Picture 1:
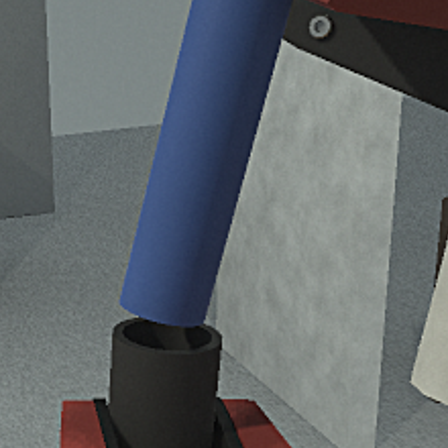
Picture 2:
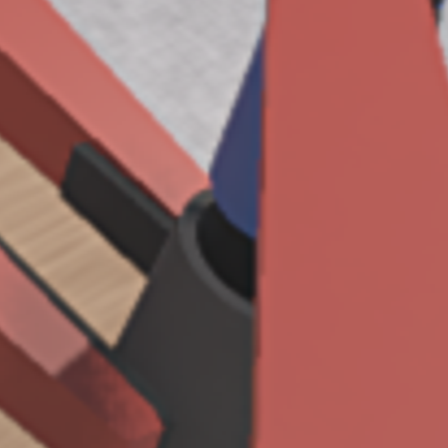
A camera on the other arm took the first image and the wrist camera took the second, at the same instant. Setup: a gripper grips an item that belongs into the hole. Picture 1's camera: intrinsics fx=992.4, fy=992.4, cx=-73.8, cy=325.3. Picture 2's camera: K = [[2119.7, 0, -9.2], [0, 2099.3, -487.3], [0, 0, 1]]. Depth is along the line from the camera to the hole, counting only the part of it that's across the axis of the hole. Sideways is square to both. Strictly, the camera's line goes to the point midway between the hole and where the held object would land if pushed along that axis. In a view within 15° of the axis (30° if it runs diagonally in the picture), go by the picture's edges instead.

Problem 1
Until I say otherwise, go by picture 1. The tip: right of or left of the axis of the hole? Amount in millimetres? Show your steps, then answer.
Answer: Tip at (161, 310), hole at (167, 334)
Gap along the axis ≈ 4.7 mm
Pushed straight in, it lands at (159, 340)
Its miss has a component of 7.2 px left
Scale that way ≈ 6.83 px/mm
Offset = 7.2 / 6.83 = 1.1 mm
Final answer: 1.1 mm left
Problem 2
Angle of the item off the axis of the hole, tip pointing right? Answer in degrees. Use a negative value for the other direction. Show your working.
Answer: Tip at (161, 310)
30 mm back along its center line: (214, 107)
If it were straight, that would be at (177, 104)
The difference has a component of 37.2 px right
At about 7.53 px/mm, that's 37.2 / 7.53 = 4.9 mm
Its back end leans asin(4.9 / 30) = 9° that way, so its tip points left
Final answer: -9
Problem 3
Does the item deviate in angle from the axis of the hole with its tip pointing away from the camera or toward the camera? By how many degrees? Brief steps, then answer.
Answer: If it were straight, the item would be seen about 71° from end-on
It's seen about 74° from end-on
Its back end leans 74 - 71 = 3° away from the camera, so its tip points toward the camera
Final answer: 3° toward
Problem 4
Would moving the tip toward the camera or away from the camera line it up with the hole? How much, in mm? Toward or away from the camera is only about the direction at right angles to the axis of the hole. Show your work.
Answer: Picture 1: tip at (161, 310), hole at (167, 334)
Picture 2: tip at (279, 189), hole at (267, 254)
Let g be the gap along the axis, d the offset away from picture 1's camera, and s the offset to the right in picture 1
s ≈ -1.0 mm
In picture 1 it looks 3.4 mm out along the axis: 0.94 g + 0.35 d = 3.4
In picture 2 it looks -1.6 mm across the axis (right is positive): 0.78 d - 0.63 s = -1.6
Solving: g = 4.7 mm, d = -2.9 mm
Final answer: 2.9 mm away
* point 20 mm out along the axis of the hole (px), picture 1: (177, 205)
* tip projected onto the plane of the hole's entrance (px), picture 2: (259, 227)
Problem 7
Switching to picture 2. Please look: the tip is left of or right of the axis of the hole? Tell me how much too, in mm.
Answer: 1.6 mm left
